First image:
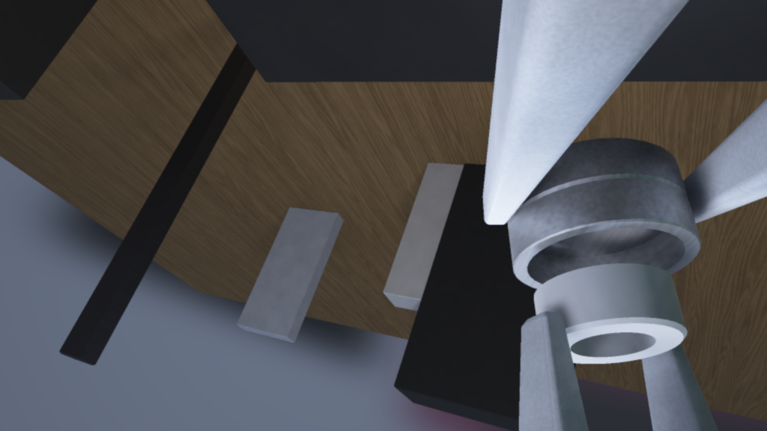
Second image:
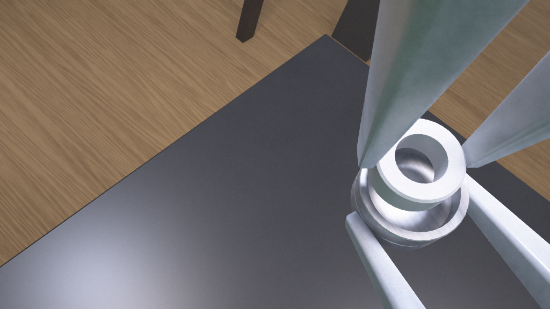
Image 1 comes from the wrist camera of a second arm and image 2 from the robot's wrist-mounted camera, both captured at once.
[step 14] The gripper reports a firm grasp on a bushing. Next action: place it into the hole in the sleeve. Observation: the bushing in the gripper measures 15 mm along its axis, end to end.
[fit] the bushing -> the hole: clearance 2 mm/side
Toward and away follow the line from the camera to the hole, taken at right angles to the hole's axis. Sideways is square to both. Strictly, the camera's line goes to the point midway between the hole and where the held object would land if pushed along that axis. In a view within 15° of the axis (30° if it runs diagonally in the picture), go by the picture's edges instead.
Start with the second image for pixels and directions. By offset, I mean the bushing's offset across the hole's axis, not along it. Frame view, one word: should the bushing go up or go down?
down

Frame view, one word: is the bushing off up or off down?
up

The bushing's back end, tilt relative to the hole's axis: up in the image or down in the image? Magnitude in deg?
down, 1°

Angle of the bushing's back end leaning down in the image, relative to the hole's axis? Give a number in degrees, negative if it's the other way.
+1
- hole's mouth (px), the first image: [603, 262]
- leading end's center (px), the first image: [601, 291]
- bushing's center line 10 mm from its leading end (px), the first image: [608, 327]
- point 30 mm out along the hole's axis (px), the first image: [627, 378]
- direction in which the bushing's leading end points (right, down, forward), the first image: [0.00, -0.86, 0.50]
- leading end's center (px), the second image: [409, 170]
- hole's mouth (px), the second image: [414, 186]
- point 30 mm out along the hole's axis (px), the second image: [440, 160]
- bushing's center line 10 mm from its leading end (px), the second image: [417, 162]
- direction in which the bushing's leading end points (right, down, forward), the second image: [-0.01, 0.36, 0.93]
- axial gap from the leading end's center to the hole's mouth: 6 mm
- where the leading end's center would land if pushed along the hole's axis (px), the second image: [405, 175]
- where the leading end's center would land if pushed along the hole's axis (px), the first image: [597, 271]
